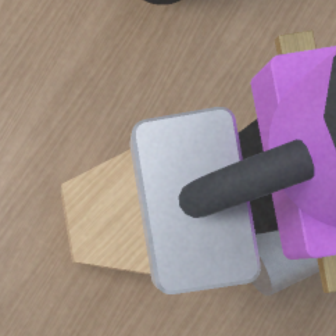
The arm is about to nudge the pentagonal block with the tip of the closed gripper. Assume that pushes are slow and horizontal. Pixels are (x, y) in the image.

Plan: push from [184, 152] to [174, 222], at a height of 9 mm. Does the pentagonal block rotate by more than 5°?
Yes.
